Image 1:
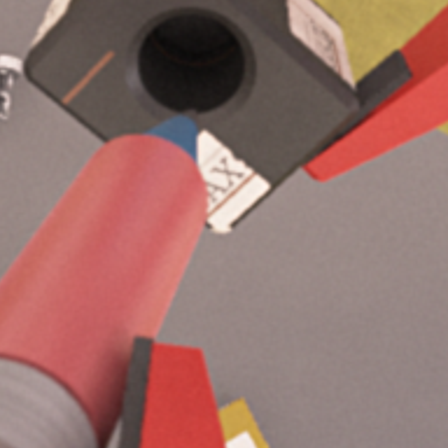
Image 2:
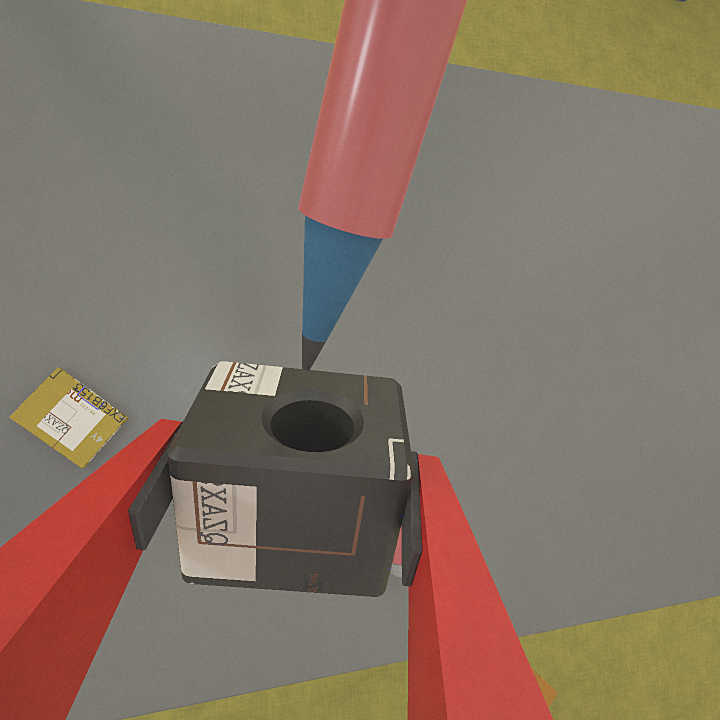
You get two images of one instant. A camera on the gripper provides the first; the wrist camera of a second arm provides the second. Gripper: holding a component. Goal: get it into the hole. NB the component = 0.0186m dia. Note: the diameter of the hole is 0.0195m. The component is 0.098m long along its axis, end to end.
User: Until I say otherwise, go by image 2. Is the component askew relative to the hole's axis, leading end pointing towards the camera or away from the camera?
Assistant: towards
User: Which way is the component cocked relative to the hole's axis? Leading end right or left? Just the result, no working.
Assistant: left
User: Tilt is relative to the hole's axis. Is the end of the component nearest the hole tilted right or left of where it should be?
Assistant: left
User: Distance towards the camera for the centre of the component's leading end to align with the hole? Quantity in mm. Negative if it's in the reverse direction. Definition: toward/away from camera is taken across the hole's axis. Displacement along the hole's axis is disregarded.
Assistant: 2
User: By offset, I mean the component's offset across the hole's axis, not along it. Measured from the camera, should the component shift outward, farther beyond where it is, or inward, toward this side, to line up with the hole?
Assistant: Inward
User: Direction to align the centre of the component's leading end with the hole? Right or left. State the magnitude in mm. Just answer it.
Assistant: right, 3 mm
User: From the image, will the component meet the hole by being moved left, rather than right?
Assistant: No
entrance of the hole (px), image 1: (190, 69)
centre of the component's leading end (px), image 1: (191, 114)
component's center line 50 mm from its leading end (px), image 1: (112, 251)
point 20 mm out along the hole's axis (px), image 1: (185, 117)
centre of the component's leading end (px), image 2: (306, 368)
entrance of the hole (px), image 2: (313, 417)
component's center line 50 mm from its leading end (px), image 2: (371, 125)
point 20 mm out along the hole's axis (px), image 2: (320, 341)
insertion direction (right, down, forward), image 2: [-0.12, 0.86, 0.50]
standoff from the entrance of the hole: 12 mm
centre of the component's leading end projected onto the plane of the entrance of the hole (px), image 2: (302, 411)
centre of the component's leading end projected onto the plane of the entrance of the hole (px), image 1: (194, 86)
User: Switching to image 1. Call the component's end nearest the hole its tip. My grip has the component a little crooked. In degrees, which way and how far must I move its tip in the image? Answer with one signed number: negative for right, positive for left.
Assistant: 10°
